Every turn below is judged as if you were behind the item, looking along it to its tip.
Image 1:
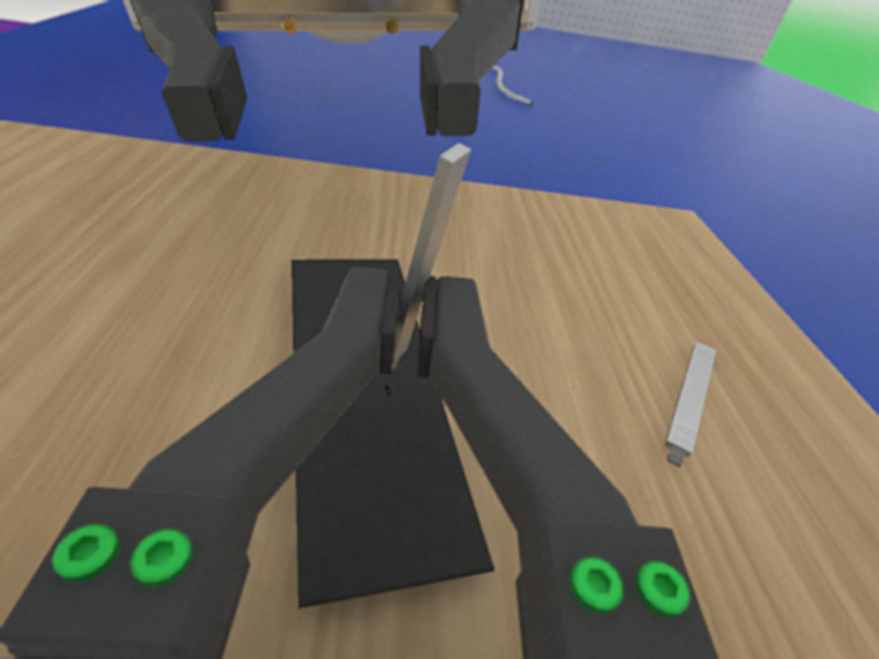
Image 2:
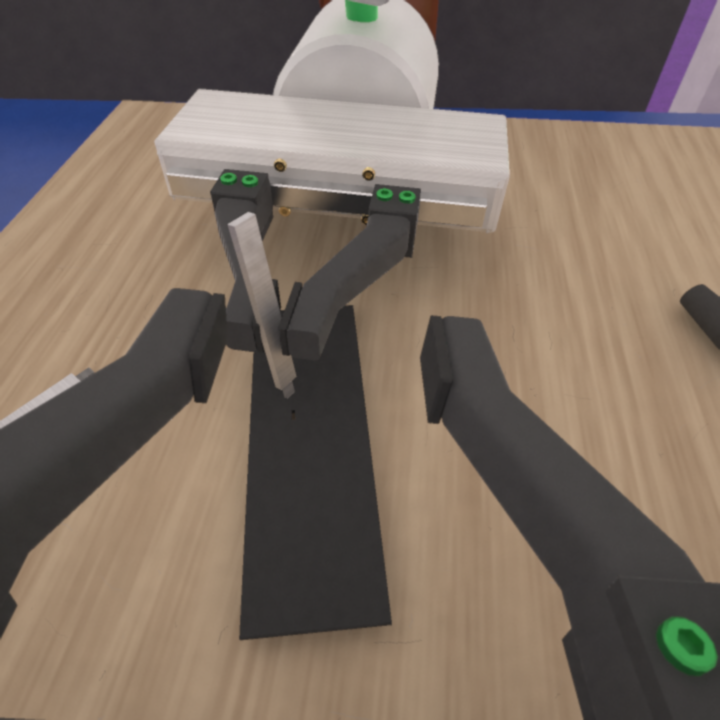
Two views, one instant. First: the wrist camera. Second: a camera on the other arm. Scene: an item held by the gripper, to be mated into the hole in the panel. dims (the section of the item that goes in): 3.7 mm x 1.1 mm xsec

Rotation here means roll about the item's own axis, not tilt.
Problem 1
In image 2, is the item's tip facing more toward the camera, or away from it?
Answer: away
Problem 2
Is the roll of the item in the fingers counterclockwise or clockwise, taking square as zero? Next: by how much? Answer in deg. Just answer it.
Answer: clockwise, 28°
